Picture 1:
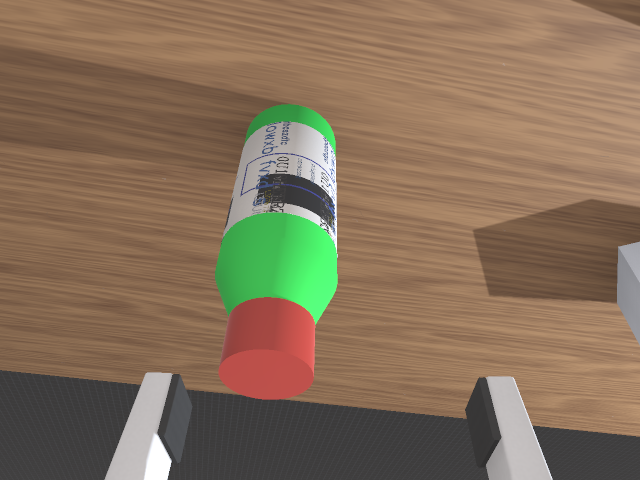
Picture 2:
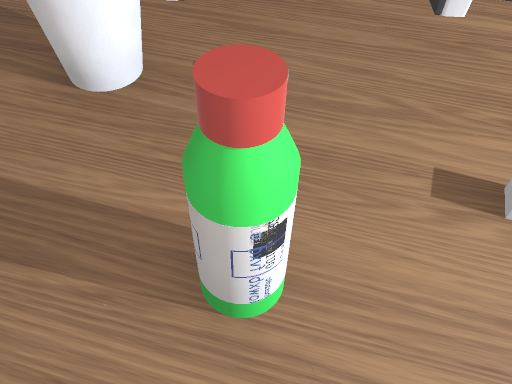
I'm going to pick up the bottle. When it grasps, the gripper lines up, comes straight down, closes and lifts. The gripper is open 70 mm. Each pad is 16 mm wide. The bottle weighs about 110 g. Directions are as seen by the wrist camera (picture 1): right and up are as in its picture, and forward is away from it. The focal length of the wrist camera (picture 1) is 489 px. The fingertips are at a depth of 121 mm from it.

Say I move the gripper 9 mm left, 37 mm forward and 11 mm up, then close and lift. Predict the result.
It's held firmly, and lifts cleanly.

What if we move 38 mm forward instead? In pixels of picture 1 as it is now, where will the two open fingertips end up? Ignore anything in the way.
(219, 353) and (434, 356)

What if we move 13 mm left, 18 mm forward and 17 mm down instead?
(159, 430) and (405, 434)

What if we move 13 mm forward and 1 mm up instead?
(199, 370) and (456, 373)
